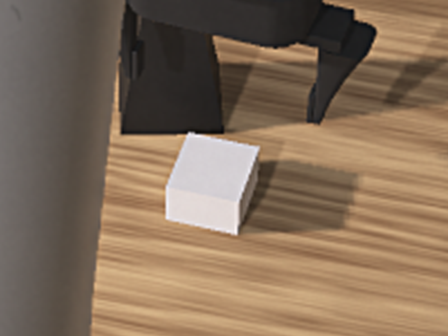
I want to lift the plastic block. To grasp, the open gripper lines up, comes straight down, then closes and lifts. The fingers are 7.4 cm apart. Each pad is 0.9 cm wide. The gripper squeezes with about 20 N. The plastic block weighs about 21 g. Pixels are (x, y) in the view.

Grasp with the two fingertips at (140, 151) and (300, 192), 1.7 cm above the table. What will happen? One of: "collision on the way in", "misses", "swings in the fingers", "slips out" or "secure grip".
secure grip
